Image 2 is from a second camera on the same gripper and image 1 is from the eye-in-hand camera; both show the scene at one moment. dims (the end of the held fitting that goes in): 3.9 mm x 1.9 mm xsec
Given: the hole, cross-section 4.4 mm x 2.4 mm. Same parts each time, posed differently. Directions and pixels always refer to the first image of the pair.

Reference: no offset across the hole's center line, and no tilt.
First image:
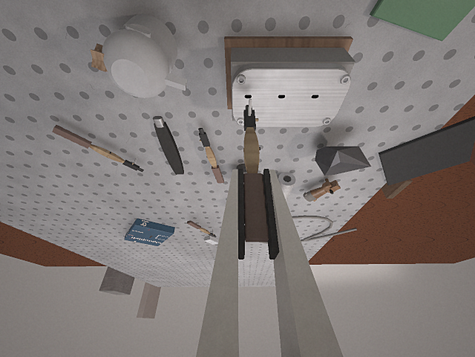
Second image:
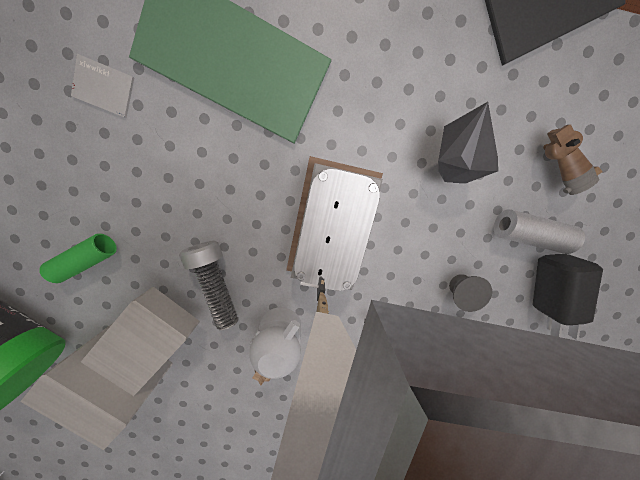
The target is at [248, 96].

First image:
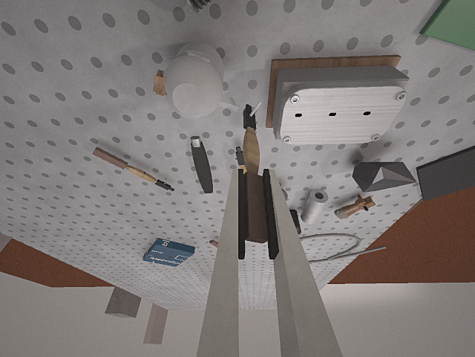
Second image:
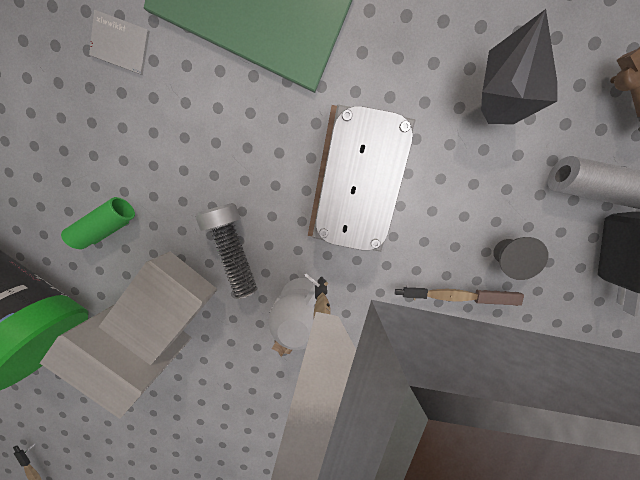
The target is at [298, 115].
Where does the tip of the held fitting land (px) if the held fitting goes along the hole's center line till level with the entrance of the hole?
[248, 105]
